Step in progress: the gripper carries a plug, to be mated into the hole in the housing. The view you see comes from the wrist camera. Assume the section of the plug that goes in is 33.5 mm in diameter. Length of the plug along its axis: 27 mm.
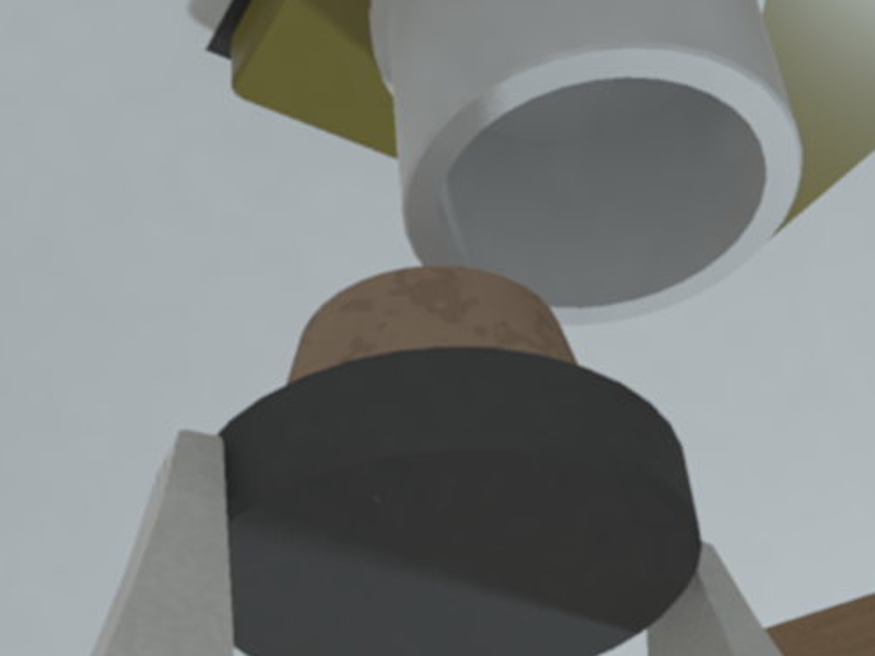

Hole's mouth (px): (602, 205)
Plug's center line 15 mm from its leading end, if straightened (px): (442, 482)
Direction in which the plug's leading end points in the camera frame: [-0.09, -0.82, 0.56]
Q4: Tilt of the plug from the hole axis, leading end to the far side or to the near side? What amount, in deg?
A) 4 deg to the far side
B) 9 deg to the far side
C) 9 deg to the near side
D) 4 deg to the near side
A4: A
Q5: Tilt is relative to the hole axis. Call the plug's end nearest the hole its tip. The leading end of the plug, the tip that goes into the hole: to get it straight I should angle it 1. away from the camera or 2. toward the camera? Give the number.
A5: 2
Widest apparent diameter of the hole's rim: 332 px
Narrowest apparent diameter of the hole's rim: 223 px
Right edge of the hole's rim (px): (765, 183)
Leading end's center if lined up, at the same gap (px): (617, 286)
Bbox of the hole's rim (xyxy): [439, 78, 765, 307]
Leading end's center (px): (431, 358)
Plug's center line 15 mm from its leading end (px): (440, 477)
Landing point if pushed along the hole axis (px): (425, 278)
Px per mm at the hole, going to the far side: 6.7
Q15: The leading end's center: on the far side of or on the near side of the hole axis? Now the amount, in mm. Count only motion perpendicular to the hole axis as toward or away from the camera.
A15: 7.7 mm to the far side
